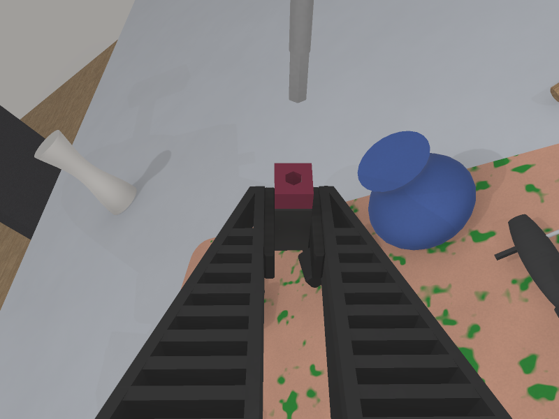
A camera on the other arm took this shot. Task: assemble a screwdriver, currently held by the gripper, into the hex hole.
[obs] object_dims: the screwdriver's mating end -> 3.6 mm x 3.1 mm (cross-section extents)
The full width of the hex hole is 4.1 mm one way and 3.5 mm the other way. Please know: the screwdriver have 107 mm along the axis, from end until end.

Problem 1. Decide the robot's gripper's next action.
It's lined up and straight, so push it straight in.
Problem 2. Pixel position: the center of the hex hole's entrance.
(293, 178)
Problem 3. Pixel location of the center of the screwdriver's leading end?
(297, 97)
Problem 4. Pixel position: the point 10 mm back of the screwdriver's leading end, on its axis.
(299, 49)
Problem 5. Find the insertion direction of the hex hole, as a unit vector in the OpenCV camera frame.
[-0.01, 0.59, 0.80]
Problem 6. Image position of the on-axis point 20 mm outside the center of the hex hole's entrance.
(296, 109)
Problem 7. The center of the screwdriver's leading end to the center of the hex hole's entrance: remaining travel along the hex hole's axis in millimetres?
22.9 mm
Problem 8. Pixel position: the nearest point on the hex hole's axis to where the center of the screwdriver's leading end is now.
(297, 96)
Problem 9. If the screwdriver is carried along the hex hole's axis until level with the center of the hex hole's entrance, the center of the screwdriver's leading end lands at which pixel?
(293, 178)
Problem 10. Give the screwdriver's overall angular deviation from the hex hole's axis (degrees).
0.3
